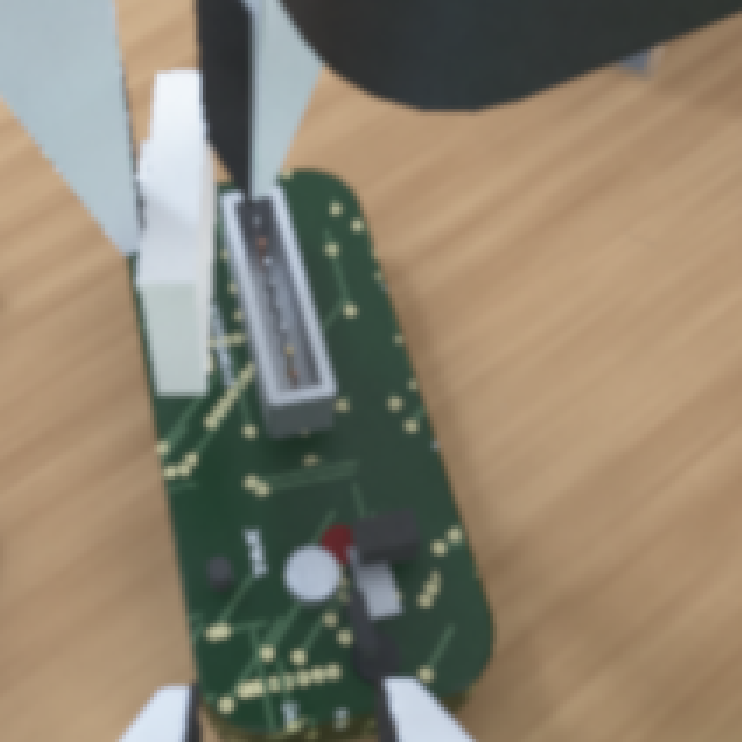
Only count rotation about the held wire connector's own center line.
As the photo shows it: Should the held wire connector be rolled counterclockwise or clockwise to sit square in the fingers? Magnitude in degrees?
counterclockwise, 28 deg
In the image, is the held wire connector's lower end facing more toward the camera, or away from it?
away
